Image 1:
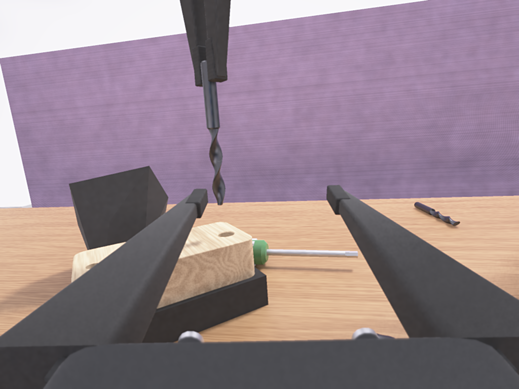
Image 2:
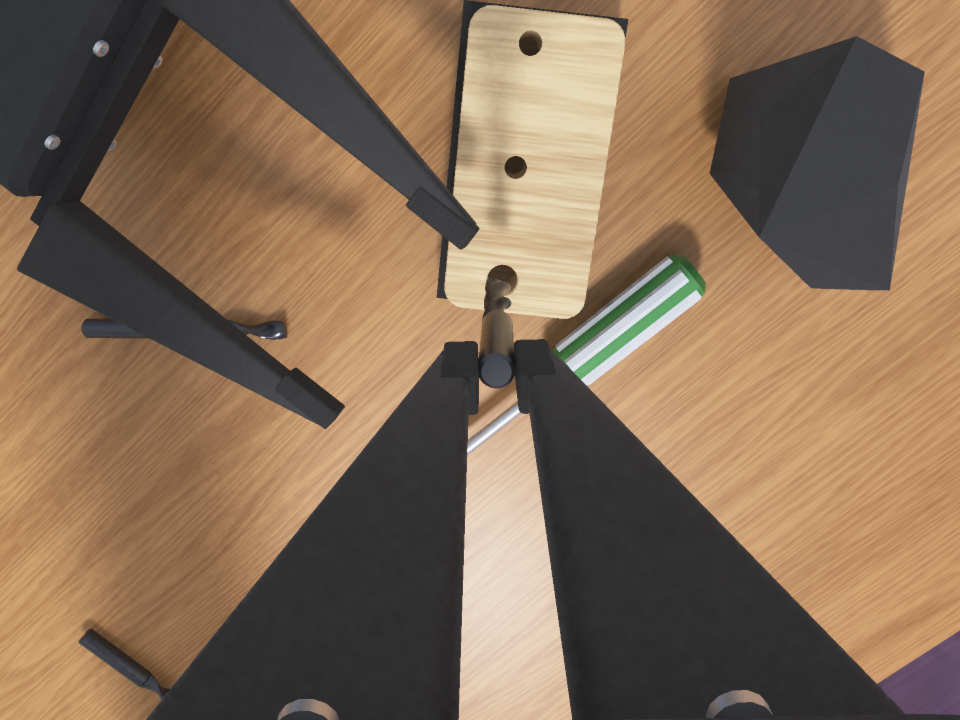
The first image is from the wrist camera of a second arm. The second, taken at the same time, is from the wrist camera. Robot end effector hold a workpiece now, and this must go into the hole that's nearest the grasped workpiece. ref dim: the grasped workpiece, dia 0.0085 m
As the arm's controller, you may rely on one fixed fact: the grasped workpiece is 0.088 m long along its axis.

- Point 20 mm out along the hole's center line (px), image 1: (223, 205)
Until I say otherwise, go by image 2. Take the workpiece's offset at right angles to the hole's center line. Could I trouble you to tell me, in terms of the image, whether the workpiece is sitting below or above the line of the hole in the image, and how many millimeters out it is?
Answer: Above, 3 mm
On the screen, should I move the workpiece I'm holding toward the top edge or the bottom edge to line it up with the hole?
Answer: bottom
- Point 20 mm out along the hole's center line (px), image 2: (503, 292)
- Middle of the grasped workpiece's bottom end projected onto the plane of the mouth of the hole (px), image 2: (497, 271)
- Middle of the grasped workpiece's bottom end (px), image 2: (497, 285)
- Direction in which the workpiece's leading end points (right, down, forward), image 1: [0.06, 0.98, 0.21]
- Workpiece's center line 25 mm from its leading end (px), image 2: (497, 303)
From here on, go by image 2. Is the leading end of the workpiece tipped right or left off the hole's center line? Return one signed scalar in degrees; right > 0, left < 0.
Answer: 0.7
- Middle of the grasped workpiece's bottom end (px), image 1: (220, 203)
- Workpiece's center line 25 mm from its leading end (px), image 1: (216, 166)
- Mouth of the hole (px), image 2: (502, 280)
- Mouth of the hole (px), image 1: (225, 234)
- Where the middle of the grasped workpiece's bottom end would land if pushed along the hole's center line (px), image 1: (223, 235)
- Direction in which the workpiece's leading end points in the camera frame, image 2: [0.03, -0.32, 0.95]
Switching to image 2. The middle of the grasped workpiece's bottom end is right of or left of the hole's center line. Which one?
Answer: Left
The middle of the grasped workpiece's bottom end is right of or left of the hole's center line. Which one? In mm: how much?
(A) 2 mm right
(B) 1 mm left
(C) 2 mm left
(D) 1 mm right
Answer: C
